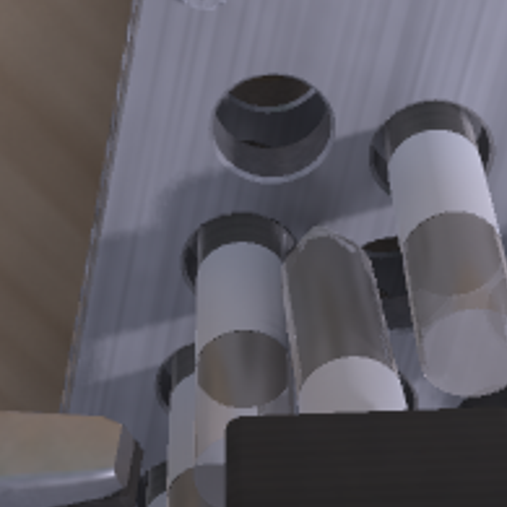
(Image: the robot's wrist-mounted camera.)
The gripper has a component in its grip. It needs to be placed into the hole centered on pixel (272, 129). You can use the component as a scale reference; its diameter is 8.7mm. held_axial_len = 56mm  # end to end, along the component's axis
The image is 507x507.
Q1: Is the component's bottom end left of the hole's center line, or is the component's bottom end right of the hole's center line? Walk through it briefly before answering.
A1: Tip at (318, 235), hole at (272, 129)
Gap along the axis ≈ 0.2 mm
Pushed straight in, it lands at (318, 233)
Its miss has a component of 38.6 px right
Scale that way ≈ 10.36 px/mm
Offset = 38.6 / 10.36 = 3.7 mm
=> Right
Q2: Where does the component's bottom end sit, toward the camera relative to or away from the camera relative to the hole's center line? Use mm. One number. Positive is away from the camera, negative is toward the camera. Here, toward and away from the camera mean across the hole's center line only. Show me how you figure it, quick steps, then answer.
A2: Tip at (318, 235), hole at (272, 129)
Gap along the axis ≈ 0.2 mm
Pushed straight in, it lands at (318, 233)
Its miss has a component of 107.6 px away from the camera
Scale that way ≈ 8.82 px/mm
Offset = 107.6 / 8.82 = 12.2 mm
=> 12.2
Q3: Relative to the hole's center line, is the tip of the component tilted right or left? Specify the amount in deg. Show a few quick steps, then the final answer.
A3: Tip at (318, 235)
20 mm back along its center line: (340, 347)
If it were straight, that would be at (330, 361)
The difference has a component of 11.4 px right
At about 11.41 px/mm, that's 11.4 / 11.41 = 1.0 mm
Its rear end leans asin(1.0 / 20) = 3° that way, so its tip points left
=> Left, 3°
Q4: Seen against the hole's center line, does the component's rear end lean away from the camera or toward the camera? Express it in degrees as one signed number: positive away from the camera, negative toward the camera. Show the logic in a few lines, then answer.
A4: If it were straight, the component would be seen about 34° from end-on
It's seen about 30° from end-on
Its rear end leans 34 - 30 = 4° toward the camera, so its tip points away from the camera
=> -4
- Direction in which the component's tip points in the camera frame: [-0.05, -0.40, 0.91]
